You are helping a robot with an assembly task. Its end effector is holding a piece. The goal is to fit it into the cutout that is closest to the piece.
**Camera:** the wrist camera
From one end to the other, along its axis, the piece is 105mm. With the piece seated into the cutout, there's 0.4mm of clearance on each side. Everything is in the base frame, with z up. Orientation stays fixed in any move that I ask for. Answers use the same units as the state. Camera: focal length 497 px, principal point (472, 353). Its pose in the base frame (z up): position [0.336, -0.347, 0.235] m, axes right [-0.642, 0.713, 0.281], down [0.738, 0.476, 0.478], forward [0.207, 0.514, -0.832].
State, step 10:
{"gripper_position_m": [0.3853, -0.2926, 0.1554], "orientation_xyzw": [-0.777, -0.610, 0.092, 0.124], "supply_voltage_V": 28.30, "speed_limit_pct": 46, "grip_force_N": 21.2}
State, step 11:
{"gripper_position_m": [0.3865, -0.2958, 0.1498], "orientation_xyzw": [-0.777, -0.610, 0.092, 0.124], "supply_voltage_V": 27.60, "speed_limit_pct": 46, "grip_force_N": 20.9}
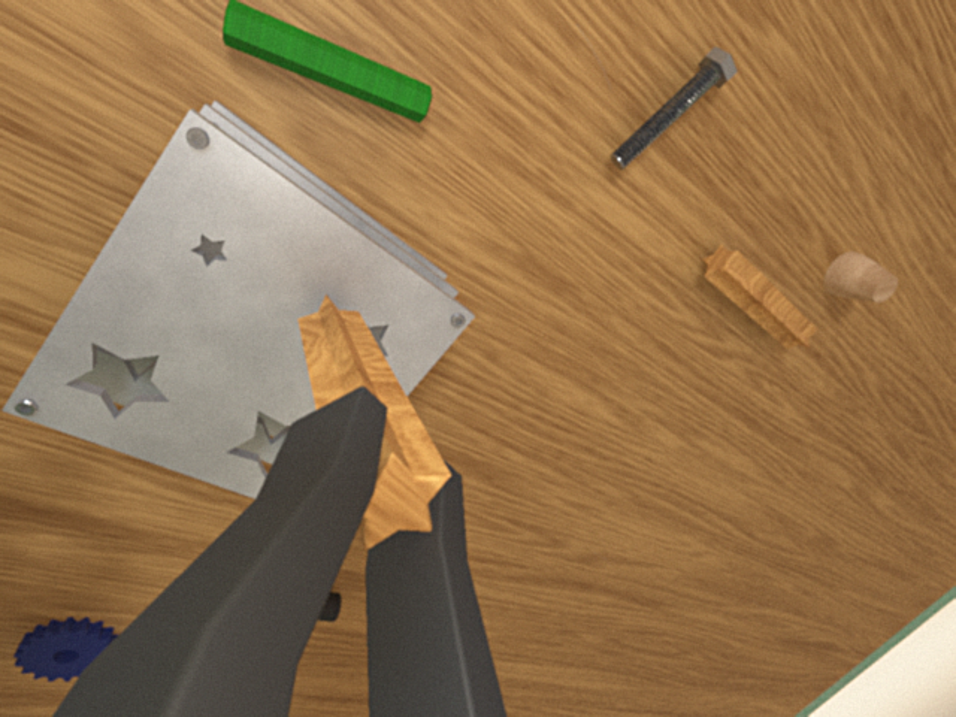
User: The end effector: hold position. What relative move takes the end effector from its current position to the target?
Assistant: [0.0000, 0.0000, 0.0000]
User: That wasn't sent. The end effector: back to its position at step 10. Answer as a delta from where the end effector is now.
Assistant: [-0.0012, 0.0032, 0.0056]
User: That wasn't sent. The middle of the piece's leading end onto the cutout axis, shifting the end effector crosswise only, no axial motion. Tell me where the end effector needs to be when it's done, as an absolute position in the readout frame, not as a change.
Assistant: [0.3892, -0.2775, 0.1498]
